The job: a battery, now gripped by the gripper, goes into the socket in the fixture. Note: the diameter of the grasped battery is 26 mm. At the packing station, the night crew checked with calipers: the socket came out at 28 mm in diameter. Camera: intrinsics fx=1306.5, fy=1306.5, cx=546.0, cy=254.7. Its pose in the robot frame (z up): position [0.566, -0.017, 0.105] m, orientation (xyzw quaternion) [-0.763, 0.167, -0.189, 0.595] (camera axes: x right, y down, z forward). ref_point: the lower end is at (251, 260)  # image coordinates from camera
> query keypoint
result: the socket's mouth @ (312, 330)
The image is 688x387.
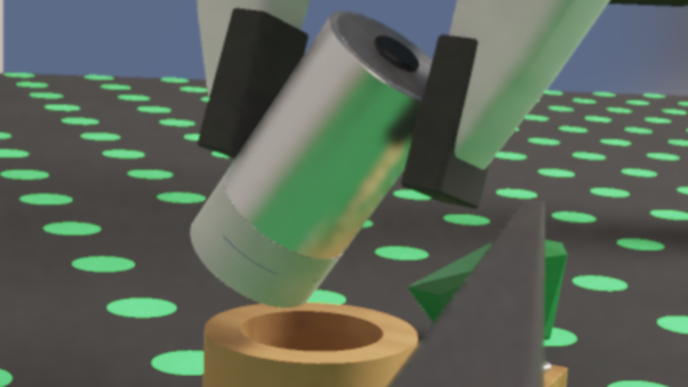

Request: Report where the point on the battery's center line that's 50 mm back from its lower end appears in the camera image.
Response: (394, 56)
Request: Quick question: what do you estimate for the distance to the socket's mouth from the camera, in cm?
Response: 26.3 cm
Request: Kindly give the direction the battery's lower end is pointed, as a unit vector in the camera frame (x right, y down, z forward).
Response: [-0.59, 0.72, 0.37]
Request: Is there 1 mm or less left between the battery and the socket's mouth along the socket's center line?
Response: no
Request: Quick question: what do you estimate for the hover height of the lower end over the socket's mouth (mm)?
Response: 14.8 mm
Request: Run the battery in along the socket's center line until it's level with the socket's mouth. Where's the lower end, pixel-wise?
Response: (248, 335)
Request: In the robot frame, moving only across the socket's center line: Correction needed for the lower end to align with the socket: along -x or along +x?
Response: +x
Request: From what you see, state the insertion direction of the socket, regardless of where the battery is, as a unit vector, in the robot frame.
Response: [0.00, 0.00, -1.00]
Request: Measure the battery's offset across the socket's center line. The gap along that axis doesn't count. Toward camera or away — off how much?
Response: 5.1 mm toward the camera.
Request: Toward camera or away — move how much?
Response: 5.1 mm away from the camera.
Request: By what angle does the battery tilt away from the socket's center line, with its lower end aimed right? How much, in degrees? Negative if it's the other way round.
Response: -27.9
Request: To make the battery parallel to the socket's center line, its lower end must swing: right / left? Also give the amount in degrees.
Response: right, 27.9°
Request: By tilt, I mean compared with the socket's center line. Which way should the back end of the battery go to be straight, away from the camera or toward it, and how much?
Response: Away from the camera, 19.4 degrees.
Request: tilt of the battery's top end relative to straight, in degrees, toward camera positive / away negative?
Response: +19.4°
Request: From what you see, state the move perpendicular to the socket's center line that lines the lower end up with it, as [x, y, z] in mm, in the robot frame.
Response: [13.1, 1.0, 0.0]
